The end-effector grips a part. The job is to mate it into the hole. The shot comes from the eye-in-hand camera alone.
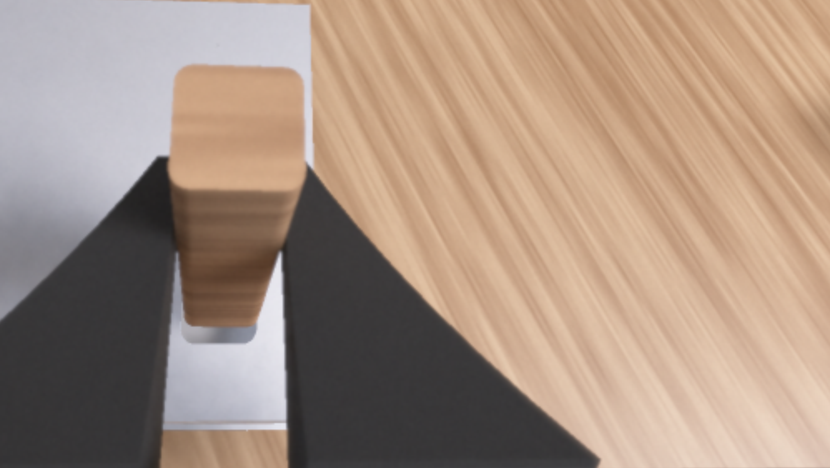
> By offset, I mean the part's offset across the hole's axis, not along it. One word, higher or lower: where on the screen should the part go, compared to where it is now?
higher
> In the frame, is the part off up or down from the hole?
down
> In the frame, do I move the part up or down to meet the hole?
up
